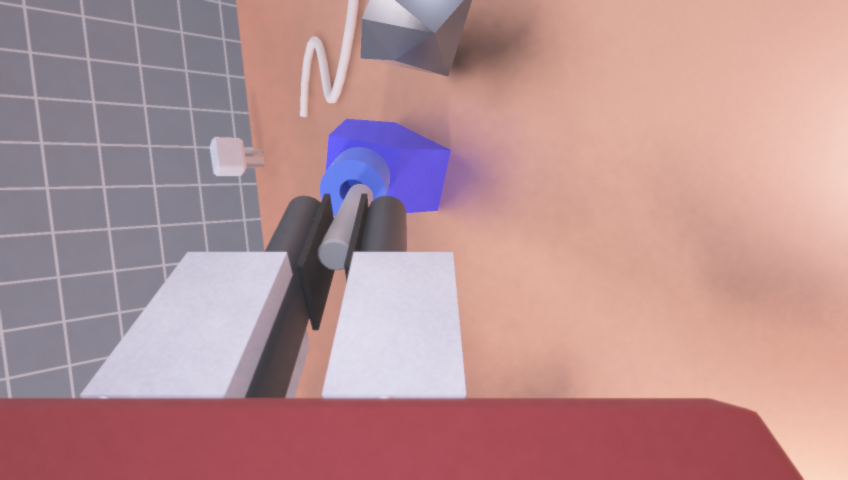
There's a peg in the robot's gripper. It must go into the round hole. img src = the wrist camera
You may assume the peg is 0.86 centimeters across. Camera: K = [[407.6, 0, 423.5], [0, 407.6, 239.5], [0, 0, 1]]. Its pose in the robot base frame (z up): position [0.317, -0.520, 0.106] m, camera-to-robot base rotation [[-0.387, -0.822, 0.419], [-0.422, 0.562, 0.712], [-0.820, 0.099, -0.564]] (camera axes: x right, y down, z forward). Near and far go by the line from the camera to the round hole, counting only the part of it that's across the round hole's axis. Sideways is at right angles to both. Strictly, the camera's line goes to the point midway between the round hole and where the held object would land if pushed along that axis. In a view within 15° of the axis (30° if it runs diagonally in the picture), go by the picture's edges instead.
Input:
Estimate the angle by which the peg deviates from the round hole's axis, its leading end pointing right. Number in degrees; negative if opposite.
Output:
0
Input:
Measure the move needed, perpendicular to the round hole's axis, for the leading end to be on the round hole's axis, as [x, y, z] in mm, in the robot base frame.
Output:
[1.5, 0.6, 2.4]
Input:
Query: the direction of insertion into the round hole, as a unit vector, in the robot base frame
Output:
[0.73, 0.40, -0.55]
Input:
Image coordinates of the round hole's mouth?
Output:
(353, 192)
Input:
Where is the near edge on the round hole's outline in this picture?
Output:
(358, 181)
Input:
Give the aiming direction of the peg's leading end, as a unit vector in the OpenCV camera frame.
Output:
[0.00, -0.43, 0.90]
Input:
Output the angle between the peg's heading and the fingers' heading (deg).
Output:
11
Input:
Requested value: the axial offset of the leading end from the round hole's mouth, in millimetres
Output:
1
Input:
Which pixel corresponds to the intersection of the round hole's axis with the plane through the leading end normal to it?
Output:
(352, 193)
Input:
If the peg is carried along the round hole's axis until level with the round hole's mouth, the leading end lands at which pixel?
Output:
(361, 194)
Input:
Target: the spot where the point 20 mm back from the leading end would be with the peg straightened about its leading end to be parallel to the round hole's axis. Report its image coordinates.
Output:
(351, 217)
